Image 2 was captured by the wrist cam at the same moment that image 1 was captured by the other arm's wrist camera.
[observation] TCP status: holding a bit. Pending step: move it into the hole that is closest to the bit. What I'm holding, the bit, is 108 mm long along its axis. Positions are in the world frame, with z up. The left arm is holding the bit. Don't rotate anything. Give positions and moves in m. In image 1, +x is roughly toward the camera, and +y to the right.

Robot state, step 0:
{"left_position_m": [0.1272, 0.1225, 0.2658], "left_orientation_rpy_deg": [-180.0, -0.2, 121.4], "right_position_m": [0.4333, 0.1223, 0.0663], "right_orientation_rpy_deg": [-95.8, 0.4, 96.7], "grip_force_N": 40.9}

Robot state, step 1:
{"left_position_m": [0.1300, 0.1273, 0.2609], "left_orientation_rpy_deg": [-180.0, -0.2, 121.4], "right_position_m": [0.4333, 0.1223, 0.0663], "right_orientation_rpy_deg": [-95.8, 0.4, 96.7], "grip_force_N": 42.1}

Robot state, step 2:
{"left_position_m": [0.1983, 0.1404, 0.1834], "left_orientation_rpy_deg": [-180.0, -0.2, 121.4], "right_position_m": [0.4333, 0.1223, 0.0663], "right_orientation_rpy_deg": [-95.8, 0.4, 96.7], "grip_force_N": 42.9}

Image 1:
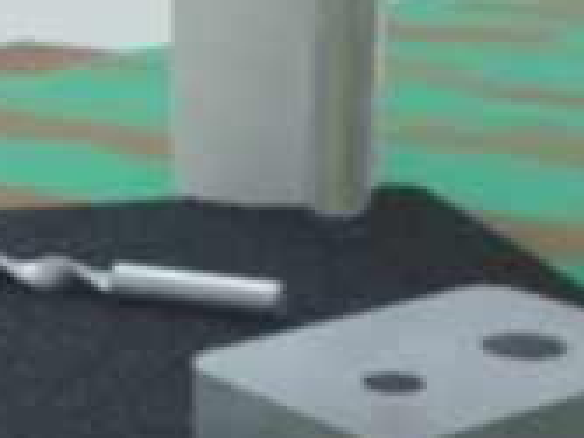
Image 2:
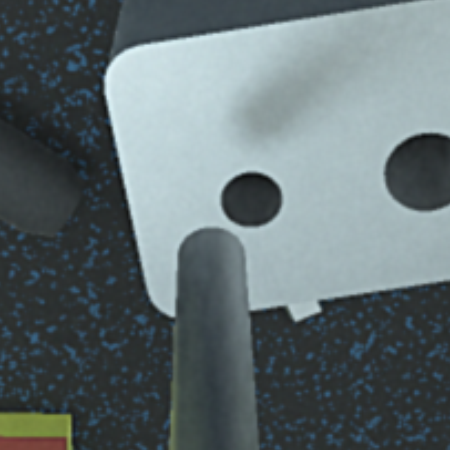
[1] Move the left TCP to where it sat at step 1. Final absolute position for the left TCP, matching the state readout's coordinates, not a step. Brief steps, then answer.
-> Now at [0.1983, 0.1404, 0.1834]
Move by [-0.0683, -0.0131, 0.0775]
x: 0.1983 - 0.0683 = 0.1300
y: 0.1404 - 0.0131 = 0.1273
z: 0.1834 + 0.0775 = 0.2609
Answer: [0.1300, 0.1273, 0.2609]
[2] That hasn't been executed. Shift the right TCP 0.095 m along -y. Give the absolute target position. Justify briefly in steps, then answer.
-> Now at [0.4333, 0.1223, 0.0663]
Move by [0.0000, -0.0950, 0.0000]
x: 0.4333 + 0.0000 = 0.4333
y: 0.1223 - 0.0950 = 0.0273
z: 0.0663 + 0.0000 = 0.0663
Answer: [0.4333, 0.0273, 0.0663]
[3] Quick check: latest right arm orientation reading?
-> [-95.8, 0.4, 96.7]
